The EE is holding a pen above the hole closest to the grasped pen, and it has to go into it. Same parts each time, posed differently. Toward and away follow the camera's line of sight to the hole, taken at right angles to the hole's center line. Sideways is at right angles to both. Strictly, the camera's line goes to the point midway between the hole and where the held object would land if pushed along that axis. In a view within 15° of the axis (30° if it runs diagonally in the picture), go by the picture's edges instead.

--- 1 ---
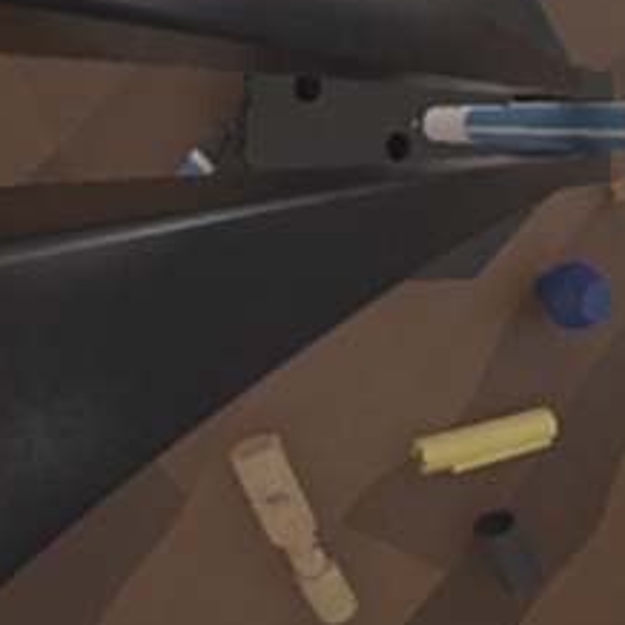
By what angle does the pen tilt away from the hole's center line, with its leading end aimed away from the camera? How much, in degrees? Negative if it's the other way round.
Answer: -3
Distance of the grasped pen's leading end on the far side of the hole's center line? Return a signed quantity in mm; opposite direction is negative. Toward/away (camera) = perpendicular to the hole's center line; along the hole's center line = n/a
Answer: -1.0
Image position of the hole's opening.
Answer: (398, 147)

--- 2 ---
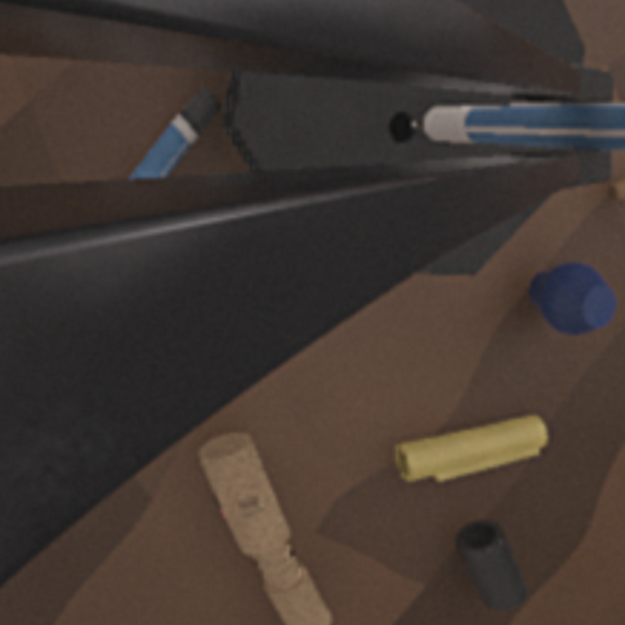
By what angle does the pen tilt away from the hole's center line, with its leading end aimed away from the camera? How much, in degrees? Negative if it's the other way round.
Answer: 0
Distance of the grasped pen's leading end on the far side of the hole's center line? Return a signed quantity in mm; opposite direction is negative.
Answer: 3.6
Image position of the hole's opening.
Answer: (402, 127)

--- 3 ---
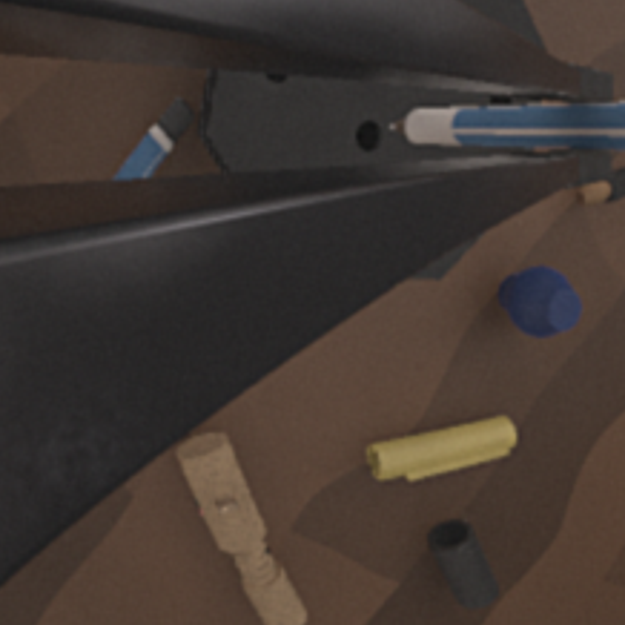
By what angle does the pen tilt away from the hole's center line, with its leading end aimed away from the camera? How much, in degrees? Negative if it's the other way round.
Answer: -4
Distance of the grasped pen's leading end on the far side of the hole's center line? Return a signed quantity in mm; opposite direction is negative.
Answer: 2.1
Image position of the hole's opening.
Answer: (369, 136)

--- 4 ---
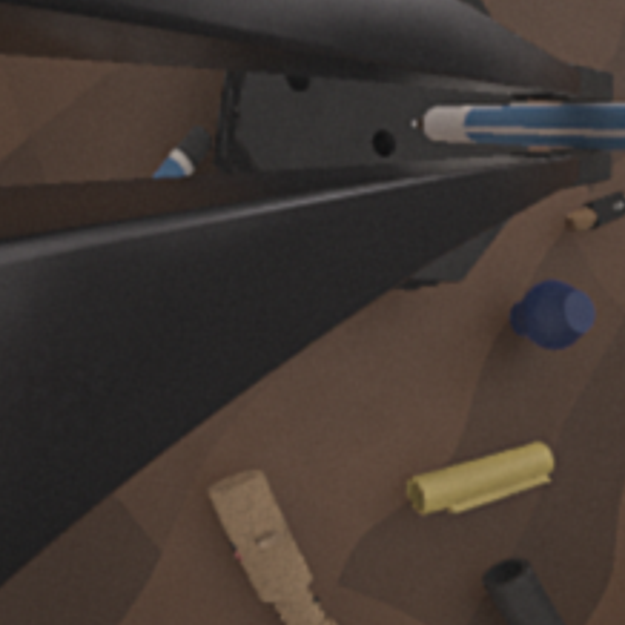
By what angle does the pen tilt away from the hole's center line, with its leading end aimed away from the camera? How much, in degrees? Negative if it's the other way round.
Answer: 14
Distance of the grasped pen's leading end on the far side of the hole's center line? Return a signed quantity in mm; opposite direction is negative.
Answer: -1.8
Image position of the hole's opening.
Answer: (383, 143)

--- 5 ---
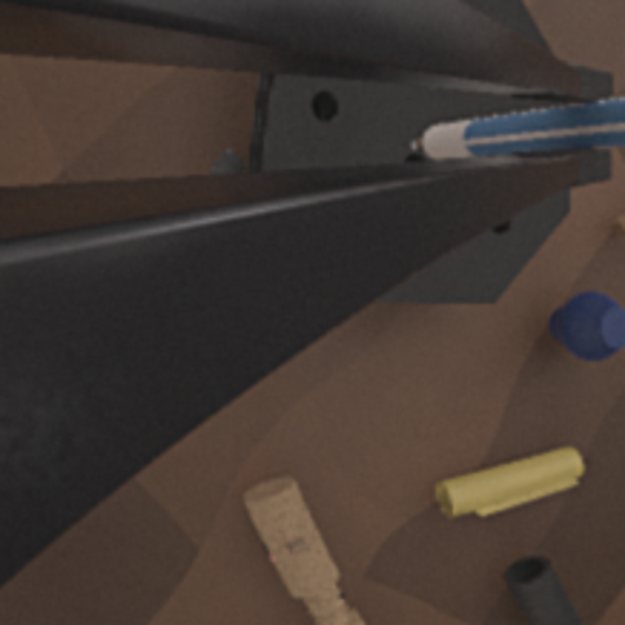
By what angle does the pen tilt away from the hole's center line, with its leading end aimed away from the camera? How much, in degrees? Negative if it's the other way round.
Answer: 2
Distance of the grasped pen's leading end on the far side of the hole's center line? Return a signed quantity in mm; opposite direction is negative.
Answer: -5.1
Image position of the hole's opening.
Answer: (415, 168)

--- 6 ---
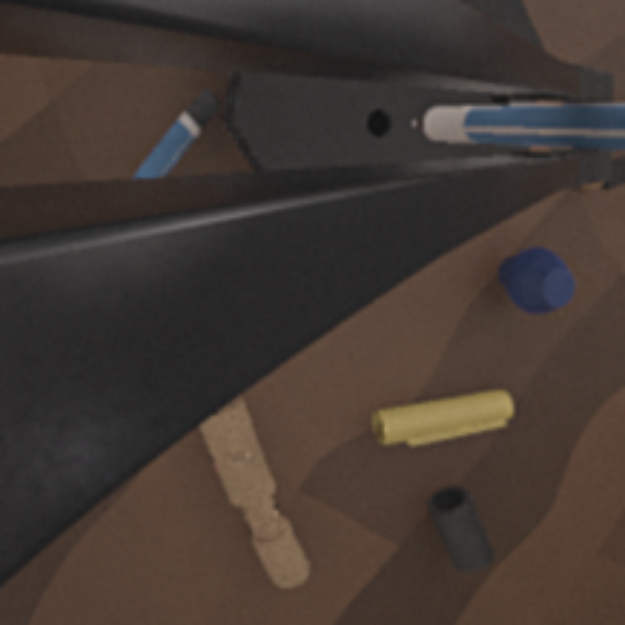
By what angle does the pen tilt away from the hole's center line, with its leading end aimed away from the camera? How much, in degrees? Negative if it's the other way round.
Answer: 0
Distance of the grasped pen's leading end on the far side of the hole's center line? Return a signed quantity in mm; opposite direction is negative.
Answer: 0.0
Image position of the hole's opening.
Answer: (379, 123)
